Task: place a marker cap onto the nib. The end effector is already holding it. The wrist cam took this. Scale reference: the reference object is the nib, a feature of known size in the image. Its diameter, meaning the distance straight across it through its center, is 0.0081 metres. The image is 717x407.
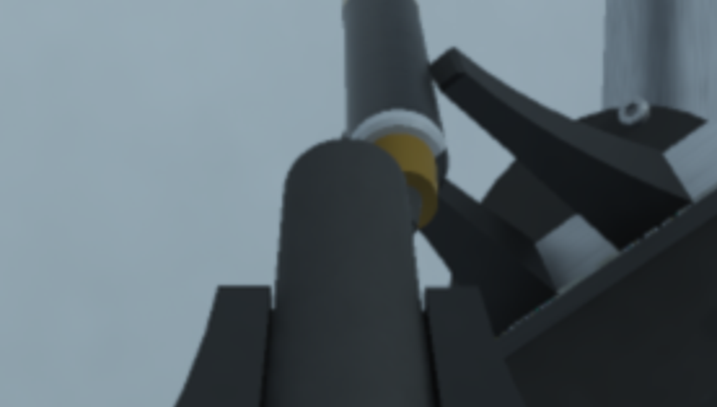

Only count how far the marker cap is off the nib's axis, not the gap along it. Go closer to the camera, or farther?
Farther.
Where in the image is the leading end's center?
(345, 192)
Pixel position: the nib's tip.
(405, 228)
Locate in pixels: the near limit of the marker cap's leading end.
(340, 136)
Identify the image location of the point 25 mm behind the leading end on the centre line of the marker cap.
(348, 361)
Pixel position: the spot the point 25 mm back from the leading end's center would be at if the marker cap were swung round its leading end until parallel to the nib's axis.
(348, 362)
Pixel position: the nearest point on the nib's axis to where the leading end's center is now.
(406, 237)
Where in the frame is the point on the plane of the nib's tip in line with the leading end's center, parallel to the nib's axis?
(345, 183)
